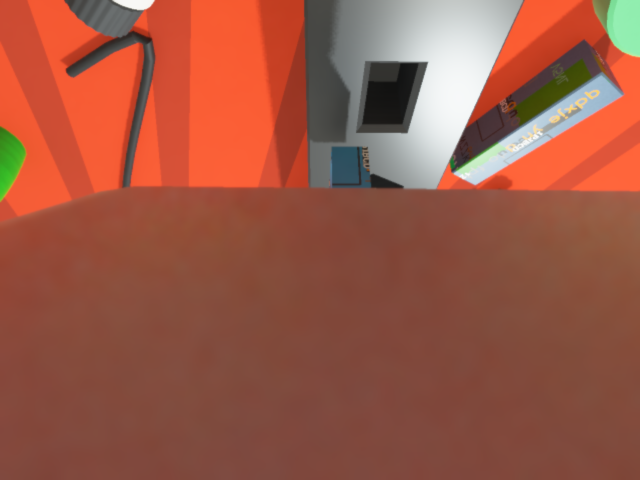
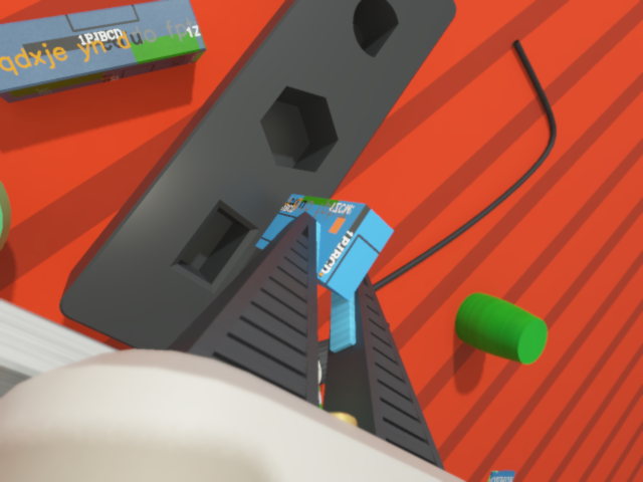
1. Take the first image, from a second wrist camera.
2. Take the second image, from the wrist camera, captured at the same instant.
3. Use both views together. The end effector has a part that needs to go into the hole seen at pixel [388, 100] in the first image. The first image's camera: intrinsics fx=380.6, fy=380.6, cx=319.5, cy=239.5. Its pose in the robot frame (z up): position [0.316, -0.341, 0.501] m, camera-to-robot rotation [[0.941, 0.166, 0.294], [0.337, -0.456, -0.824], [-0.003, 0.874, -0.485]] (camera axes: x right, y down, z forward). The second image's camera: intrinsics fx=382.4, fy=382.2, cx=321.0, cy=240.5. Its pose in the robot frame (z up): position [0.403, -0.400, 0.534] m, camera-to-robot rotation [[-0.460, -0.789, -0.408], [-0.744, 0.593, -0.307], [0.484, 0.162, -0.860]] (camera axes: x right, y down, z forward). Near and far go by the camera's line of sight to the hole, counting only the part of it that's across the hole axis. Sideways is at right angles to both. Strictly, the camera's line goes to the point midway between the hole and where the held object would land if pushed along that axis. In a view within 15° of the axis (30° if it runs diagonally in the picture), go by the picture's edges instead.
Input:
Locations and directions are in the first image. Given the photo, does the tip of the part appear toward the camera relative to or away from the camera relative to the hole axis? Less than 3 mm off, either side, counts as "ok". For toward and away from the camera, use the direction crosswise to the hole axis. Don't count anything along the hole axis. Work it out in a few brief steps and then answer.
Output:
The first image: tip at [347, 168], hole at [388, 100]
The second image: tip at [286, 229], hole at [216, 247]
Let g be the gap along the axis, d the offset away from the first image's camera, and s the offset to the right in the first image
s ≈ -15.0 mm
In the first image it looks 18.8 mm out along the axis: 0.67 g + 0.74 d + 0.07 s = 18.8
In the second image it looks -18.4 mm across the axis (down is positive): -0.98 d + 0.2 s = -18.4
Solving: g = 12.3 mm, d = 15.7 mm
Answer: Away

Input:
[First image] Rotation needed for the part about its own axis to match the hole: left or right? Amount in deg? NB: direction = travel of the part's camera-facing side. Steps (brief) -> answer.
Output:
Across its tip, its midline runs from [330, 168] to [364, 168]
Matched to the hole, that would run from [330, 168] to [364, 168]
So it's rolled about 0°
Answer: 0°
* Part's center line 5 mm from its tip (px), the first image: [347, 179]
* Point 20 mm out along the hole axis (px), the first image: [394, 149]
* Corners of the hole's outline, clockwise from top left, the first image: [371, 67], [419, 67], [403, 128], [362, 128]
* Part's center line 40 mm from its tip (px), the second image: [351, 251]
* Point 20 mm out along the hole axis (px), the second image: [233, 259]
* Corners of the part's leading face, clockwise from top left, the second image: [292, 193], [315, 213], [280, 264], [255, 245]
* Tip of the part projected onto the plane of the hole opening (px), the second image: [272, 224]
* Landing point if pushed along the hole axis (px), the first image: [346, 141]
